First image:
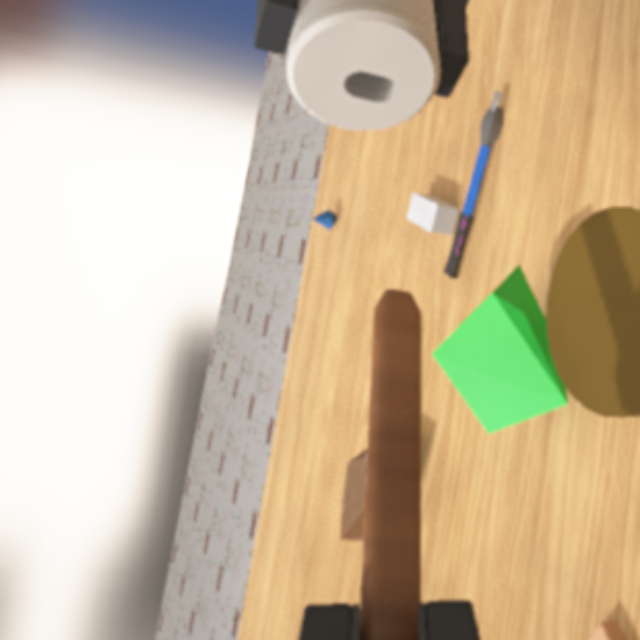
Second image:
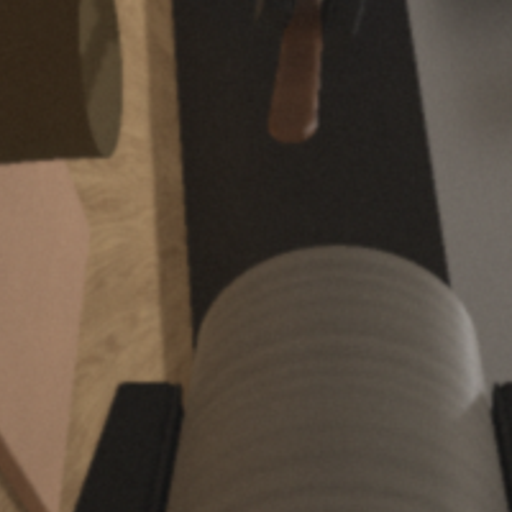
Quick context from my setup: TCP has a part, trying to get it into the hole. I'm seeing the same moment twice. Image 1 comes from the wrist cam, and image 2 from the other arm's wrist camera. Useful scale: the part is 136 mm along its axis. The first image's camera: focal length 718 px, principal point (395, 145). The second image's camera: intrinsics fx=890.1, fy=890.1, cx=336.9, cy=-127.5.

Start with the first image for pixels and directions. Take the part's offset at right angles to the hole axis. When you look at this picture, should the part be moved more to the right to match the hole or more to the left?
left
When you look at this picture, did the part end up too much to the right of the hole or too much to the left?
right
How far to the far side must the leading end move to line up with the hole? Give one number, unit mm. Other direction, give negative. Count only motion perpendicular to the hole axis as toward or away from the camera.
-5.8
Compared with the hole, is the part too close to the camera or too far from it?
Too far
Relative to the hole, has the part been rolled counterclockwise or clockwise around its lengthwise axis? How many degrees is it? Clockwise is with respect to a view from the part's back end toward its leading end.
Clockwise, 1°
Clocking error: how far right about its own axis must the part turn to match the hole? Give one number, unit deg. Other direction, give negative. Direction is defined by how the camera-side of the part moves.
-1
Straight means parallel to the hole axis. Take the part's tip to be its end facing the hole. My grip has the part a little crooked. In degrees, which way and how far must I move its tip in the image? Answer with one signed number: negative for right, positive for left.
3°
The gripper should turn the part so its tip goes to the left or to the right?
So the tip goes to the left.
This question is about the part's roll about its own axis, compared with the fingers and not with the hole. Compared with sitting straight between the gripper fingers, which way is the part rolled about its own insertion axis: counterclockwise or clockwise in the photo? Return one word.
clockwise
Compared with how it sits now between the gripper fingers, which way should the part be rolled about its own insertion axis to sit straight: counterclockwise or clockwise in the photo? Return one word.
counterclockwise
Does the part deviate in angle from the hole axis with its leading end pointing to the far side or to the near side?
Near side
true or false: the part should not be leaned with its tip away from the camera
false
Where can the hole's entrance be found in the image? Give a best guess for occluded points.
(370, 87)
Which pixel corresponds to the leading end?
(398, 293)
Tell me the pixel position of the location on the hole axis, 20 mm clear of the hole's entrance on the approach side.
(370, 141)
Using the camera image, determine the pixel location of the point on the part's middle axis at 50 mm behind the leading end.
(391, 575)
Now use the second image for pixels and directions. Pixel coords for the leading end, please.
(290, 135)
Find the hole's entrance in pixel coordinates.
(320, 362)
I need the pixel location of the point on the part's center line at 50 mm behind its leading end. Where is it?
(302, 42)
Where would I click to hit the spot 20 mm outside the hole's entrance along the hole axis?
(322, 259)
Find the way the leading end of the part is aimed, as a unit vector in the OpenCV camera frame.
[-0.01, 0.20, -0.98]
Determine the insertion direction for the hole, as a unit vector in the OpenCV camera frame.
[0.00, 0.32, -0.95]
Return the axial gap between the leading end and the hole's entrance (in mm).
58.7 mm
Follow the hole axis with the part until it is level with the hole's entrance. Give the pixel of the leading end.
(270, 381)
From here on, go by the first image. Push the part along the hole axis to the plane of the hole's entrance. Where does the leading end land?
(391, 103)
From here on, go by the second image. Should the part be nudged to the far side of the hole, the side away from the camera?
No
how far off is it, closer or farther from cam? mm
farther, 3.9 mm
